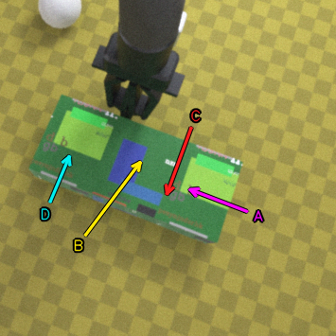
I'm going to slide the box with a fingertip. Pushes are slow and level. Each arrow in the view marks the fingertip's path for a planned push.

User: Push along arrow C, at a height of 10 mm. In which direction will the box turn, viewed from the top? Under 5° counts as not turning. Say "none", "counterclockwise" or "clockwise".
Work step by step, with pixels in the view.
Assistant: The push goes from (191, 127) to (167, 193).
In the view, it goes mostly down.
The center of mass is at (134, 169).
The push's line passes right of the center of mass.
Pushing down, right of the center of mass, turns it clockwise.
Answer: clockwise
